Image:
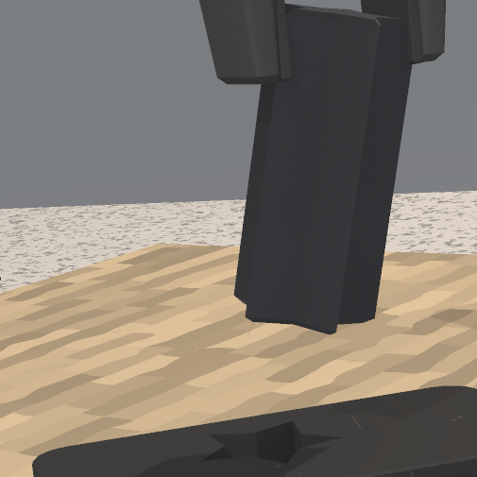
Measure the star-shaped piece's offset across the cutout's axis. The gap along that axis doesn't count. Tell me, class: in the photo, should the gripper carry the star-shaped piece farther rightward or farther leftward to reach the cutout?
It should carry it farther leftward.
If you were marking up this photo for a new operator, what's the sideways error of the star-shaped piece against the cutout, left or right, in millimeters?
Right, 8 mm
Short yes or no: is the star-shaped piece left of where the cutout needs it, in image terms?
No
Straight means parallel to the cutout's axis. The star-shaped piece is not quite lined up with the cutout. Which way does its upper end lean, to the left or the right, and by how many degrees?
To the right, 13°
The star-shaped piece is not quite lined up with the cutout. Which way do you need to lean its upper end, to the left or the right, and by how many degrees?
To the left, 13°
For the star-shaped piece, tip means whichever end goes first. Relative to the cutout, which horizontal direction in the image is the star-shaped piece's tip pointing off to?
Left
